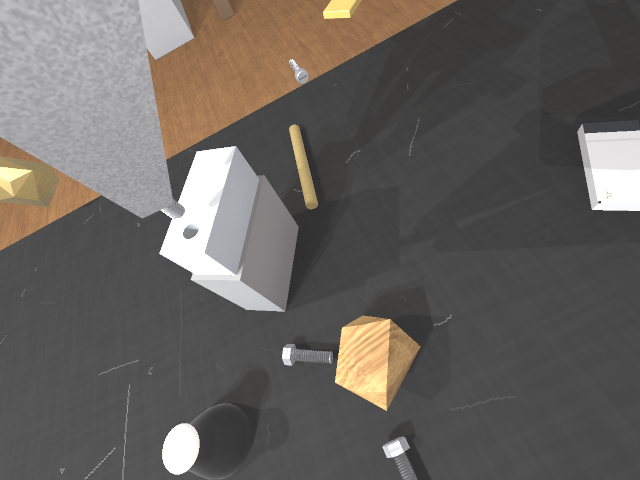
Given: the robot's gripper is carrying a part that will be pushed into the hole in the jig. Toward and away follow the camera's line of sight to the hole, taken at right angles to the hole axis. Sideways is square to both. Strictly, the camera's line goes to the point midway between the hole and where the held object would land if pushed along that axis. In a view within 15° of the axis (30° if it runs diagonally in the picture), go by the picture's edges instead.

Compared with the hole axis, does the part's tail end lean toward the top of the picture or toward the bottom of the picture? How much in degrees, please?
down, 1°
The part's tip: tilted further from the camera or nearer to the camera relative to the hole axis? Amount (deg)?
further, 5°
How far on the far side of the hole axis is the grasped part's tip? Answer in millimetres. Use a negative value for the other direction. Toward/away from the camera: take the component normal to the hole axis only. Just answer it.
-1
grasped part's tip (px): [178, 212]
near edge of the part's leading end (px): [182, 216]
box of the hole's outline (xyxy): [182, 223, 198, 239]
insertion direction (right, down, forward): [0.28, 0.44, 0.85]
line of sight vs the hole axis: 49°
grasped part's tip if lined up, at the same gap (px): [172, 217]
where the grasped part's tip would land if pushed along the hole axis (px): [196, 227]
